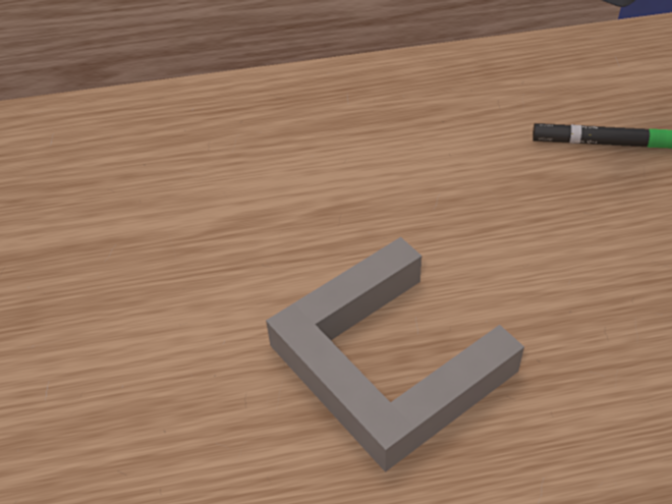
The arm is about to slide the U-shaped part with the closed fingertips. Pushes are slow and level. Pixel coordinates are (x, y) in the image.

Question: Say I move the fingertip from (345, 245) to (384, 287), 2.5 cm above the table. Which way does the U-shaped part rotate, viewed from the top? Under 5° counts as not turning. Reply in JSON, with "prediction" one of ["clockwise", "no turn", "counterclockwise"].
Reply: {"prediction": "clockwise"}
